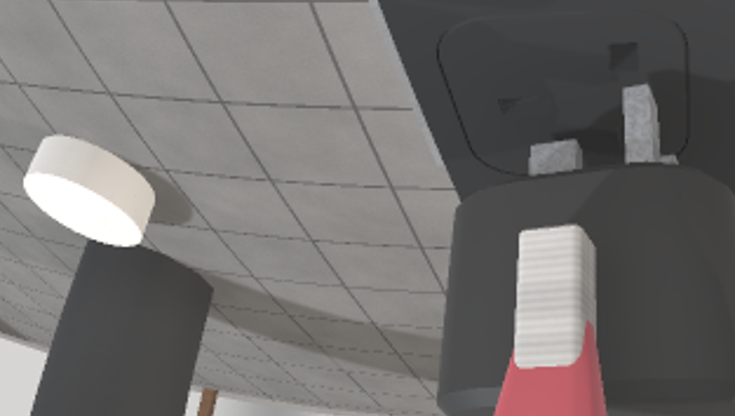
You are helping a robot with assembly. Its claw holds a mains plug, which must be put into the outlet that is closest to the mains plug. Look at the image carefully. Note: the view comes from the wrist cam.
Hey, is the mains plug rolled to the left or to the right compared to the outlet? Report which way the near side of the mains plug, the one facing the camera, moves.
left

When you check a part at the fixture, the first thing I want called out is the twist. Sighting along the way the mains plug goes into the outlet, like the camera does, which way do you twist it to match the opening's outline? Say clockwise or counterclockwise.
clockwise

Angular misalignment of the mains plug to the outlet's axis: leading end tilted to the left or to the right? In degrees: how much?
0°

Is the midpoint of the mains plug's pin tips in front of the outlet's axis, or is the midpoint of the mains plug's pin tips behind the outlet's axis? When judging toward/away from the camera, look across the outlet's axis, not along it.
behind

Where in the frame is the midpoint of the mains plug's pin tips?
(599, 140)

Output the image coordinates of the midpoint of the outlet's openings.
(570, 104)

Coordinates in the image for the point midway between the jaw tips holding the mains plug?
(604, 298)

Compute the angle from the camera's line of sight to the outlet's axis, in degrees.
53°

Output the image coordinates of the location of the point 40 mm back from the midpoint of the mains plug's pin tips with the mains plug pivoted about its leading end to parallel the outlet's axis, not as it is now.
(602, 365)

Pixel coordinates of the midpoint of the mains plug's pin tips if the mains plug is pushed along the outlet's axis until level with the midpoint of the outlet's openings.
(599, 125)
